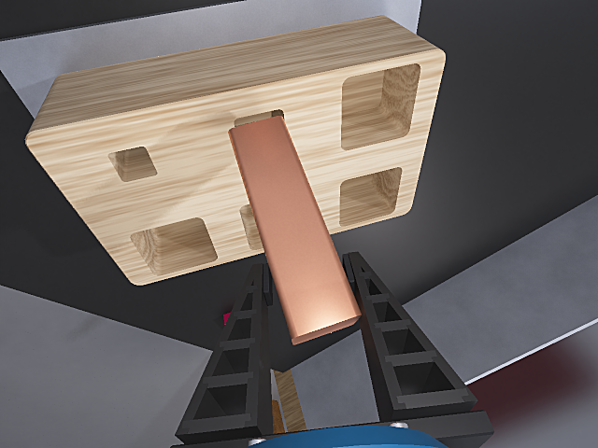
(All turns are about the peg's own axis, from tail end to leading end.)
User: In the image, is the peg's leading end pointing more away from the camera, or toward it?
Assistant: Away
